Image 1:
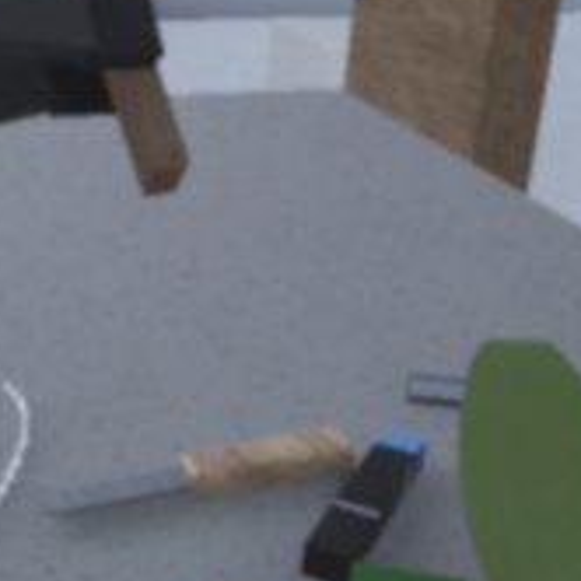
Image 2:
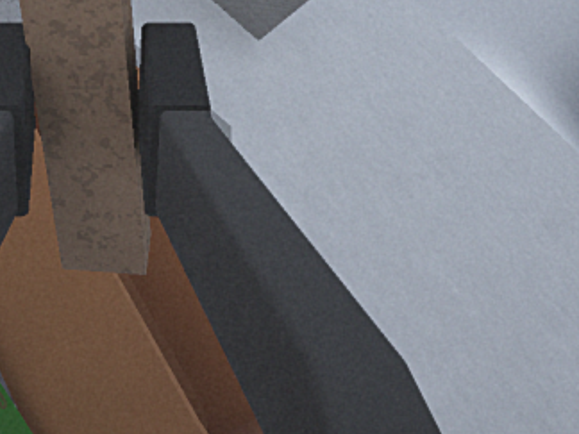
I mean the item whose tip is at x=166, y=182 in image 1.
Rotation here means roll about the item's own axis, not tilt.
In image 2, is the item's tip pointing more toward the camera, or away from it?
away
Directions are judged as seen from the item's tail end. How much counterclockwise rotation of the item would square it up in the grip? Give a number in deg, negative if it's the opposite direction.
9.2
